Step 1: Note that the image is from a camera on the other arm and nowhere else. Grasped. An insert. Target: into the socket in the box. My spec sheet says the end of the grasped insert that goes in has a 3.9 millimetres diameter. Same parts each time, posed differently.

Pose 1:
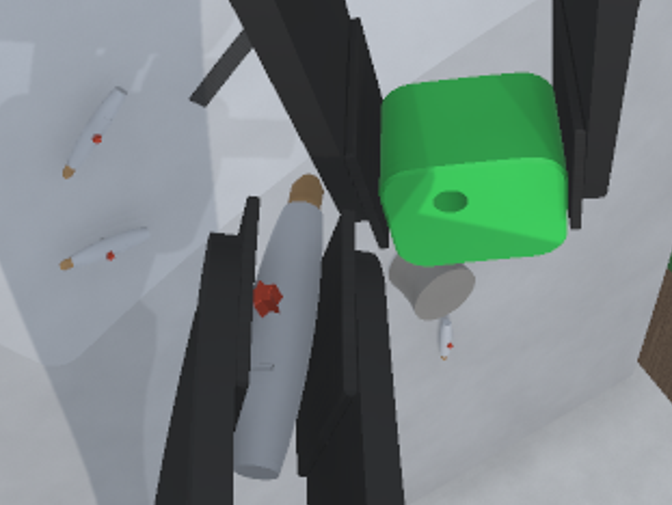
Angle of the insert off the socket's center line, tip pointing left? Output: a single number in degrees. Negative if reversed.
-6

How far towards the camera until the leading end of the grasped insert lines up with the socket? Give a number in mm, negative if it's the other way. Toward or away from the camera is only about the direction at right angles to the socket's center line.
-6.1

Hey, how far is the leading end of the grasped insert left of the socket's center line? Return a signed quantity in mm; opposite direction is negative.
+17.0
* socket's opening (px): (450, 201)

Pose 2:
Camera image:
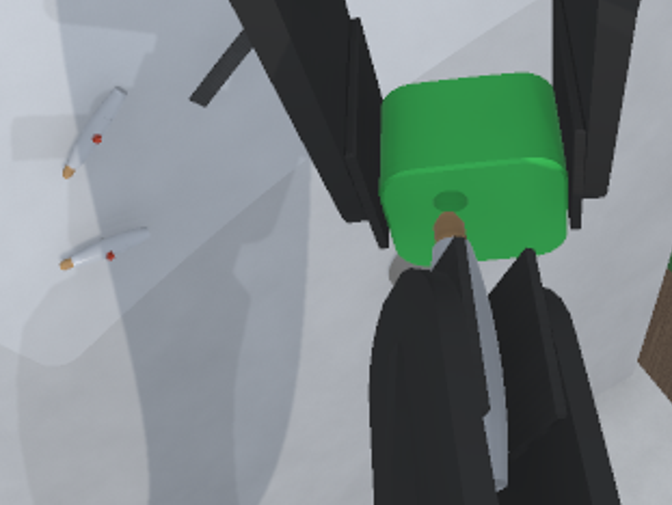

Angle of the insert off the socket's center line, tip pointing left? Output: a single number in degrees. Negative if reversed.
+4

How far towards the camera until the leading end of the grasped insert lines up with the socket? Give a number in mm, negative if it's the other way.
+1.0

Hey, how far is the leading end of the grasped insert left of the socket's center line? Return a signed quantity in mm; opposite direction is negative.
+0.4
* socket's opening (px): (450, 201)

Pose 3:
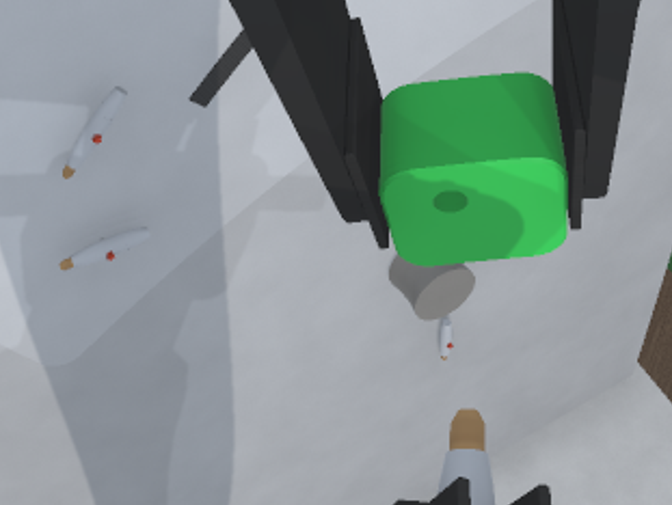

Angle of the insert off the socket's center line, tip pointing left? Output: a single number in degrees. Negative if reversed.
-5

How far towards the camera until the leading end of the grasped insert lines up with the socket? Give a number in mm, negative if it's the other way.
+2.1

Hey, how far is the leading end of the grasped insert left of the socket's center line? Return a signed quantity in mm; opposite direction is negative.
-0.7
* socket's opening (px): (450, 201)

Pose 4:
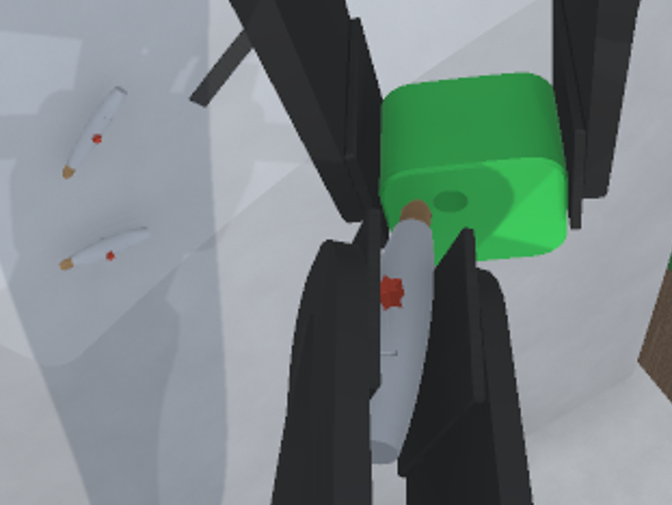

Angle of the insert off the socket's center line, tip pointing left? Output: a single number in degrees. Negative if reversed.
-8

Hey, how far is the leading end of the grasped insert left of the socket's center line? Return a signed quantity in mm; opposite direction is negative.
+4.1
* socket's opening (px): (450, 201)

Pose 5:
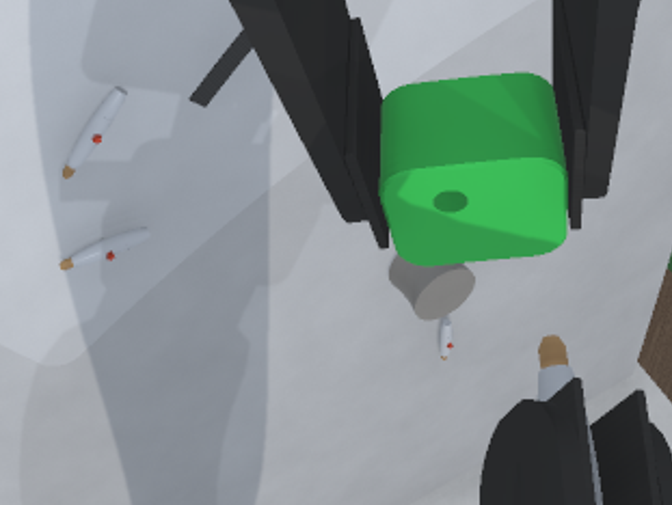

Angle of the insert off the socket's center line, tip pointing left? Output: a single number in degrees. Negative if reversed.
+2

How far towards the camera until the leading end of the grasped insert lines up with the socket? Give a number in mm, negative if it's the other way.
+18.9

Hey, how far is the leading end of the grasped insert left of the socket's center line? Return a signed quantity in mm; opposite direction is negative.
-11.5
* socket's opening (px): (450, 201)

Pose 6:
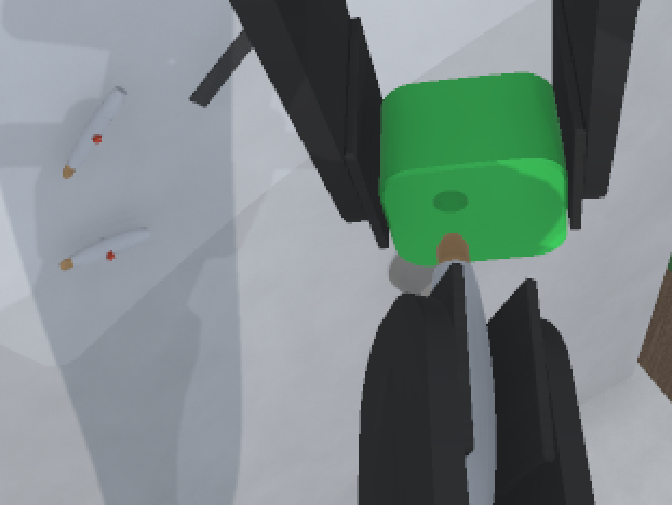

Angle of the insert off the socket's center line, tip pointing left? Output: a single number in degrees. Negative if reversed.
0

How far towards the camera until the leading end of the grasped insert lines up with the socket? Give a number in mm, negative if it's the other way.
0.0

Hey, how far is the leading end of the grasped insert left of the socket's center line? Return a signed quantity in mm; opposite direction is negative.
0.0
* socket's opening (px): (450, 201)

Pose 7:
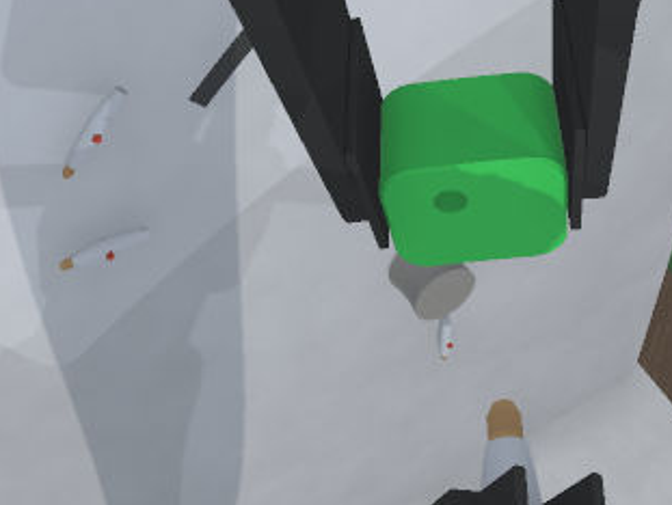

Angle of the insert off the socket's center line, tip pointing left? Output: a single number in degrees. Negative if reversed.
0

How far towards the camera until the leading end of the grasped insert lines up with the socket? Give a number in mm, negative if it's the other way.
+2.2

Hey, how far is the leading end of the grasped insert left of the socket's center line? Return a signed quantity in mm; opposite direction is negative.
-4.6
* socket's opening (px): (450, 201)
